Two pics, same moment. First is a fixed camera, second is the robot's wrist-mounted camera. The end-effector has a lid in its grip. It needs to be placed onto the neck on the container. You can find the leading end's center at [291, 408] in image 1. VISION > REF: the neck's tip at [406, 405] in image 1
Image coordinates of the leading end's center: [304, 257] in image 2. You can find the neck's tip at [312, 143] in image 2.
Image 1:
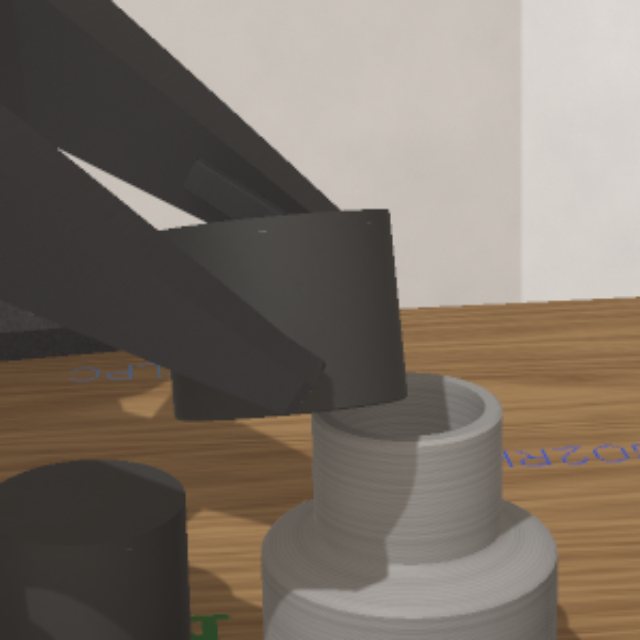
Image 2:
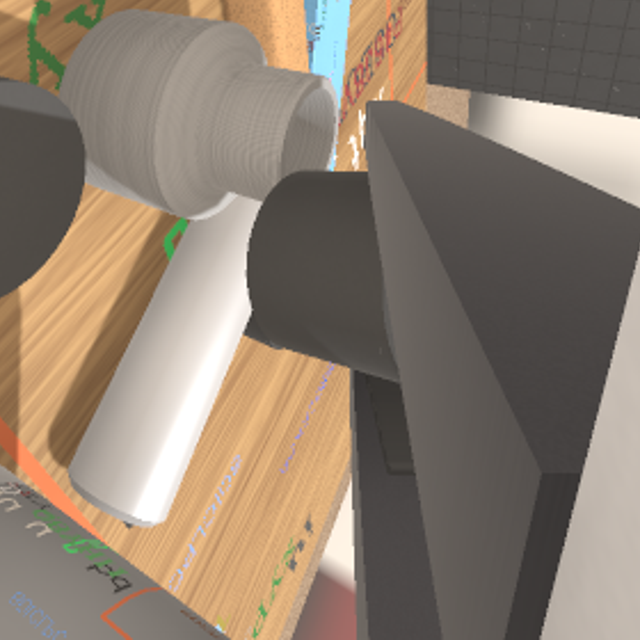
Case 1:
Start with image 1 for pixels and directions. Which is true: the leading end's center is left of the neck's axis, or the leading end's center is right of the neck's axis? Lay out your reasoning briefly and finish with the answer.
Leading end at [291, 408], neck at [406, 405]
Gap along the axis ≈ 5.2 mm
Pushed straight on, it lands at [292, 444]
Its miss has a component of 115.2 px left
Scale that way ≈ 7.18 px/mm
Offset = 115.2 / 7.18 = 16.0 mm
So: left

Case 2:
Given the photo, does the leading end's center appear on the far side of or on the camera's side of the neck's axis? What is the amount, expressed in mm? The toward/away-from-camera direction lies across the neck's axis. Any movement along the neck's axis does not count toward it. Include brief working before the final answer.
Image 1: leading end at [291, 408], neck at [406, 405]
Image 2: leading end at [304, 257], neck at [312, 143]
Let g be the gap along the axis, d the offset away from image 1's camera, and s the offset to the right in image 1
s ≈ -16.0 mm
In image 1 it looks -0.4 mm out along the axis: 0.93 g + 0.37 d + 0.01 s = -0.4
In image 2 it looks 20.6 mm across the axis (down is positive): -0.78 d - 0.63 s = 20.6
Solving: g = 5.1 mm, d = -13.5 mm
So: 13.5 mm to the camera's side

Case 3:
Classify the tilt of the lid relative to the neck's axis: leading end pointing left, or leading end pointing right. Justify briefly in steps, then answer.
Leading end at [291, 408]
20 mm back along its center line: [277, 261]
If it were straight, that would be at [287, 267]
The difference has a component of 11.5 px left
At about 7.41 px/mm, that's 11.5 / 7.41 = 1.6 mm
Its back end leans asin(1.6 / 20) = 5° that way, so its leading end points right
So: right

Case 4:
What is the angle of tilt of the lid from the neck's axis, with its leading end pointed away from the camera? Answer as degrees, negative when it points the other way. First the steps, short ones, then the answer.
If it were straight, the lid would be seen about 68° from end-on
It's seen about 87° from end-on
Its back end leans 87 - 68 = 19° away from the camera, so its leading end points towards the camera
So: -19
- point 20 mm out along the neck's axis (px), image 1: [405, 271]
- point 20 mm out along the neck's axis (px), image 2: [413, 167]
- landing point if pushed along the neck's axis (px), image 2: [279, 248]

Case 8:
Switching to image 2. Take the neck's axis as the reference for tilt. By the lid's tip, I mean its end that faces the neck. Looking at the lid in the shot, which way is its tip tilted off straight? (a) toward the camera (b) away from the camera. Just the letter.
b

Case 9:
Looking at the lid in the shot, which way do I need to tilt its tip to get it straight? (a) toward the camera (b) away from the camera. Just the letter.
a

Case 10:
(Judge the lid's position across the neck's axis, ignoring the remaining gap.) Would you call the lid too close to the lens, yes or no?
Yes

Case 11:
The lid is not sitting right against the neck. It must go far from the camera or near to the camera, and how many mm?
Far from the camera, by 2.0 mm.

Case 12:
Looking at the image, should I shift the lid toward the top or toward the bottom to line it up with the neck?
Shift it toward the top of the image.

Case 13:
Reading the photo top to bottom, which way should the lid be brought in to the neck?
Toward the top
